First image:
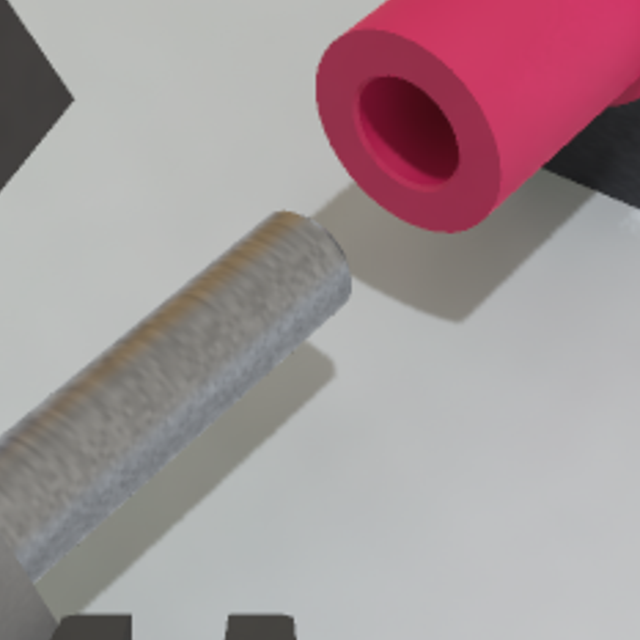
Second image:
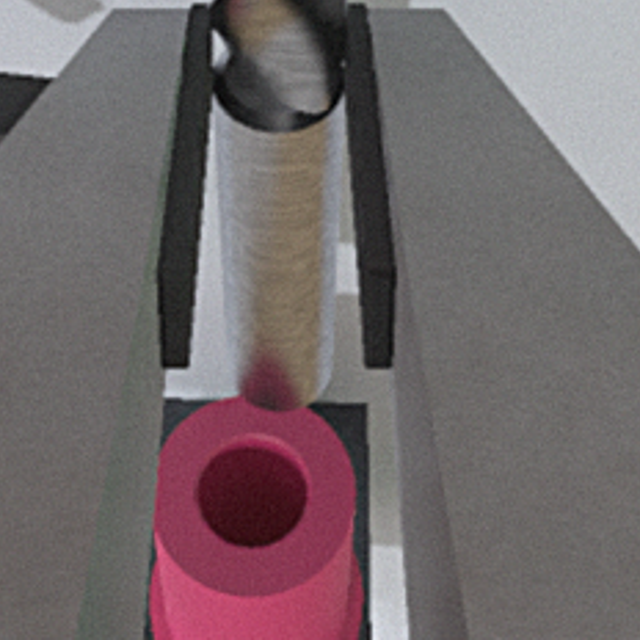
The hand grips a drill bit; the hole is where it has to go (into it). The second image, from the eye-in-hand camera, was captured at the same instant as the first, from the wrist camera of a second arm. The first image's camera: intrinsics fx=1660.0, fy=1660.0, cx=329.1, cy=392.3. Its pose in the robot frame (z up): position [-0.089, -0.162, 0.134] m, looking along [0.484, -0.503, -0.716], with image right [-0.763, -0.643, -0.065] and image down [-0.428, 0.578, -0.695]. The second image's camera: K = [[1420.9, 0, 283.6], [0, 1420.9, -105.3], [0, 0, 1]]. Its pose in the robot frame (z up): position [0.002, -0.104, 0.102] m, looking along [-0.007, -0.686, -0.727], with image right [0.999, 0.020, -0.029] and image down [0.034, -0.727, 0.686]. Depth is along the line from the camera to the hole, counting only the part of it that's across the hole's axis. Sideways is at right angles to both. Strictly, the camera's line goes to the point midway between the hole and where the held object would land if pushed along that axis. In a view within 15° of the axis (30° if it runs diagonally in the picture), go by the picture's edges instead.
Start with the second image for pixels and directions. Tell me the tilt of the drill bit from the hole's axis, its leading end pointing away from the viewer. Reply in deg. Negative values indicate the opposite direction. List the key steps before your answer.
If it were straight, the drill bit would be seen about 28° from end-on
It's seen about 28° from end-on
Its rear end leans 28 - 28 = 0°
=> 0

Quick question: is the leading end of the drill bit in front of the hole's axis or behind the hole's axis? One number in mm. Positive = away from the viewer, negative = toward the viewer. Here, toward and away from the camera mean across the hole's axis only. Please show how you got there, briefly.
The second image: leading end at (279, 367), hole at (252, 490)
The first image: leading end at (313, 254), hole at (405, 134)
Let g be the gap along the axis, d the offset away from the second image's camera, and s the offset to the right in the second image
s ≈ 3.4 mm
In the second image it looks 13.0 mm out along the axis: 0.41 g + 0.91 d - 0.02 s = 13.0
In the first image it looks 15.3 mm out along the axis: 0.78 g + 0.46 d + 0.42 s = 15.3
Solving: g = 12.7 mm, d = 8.6 mm
=> 8.6
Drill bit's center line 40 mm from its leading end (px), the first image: (38, 490)
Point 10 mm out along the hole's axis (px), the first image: (345, 184)
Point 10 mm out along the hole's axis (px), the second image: (251, 451)
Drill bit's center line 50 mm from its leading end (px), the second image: (278, 95)
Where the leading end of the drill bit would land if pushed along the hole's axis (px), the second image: (279, 418)
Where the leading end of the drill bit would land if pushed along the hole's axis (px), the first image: (386, 191)
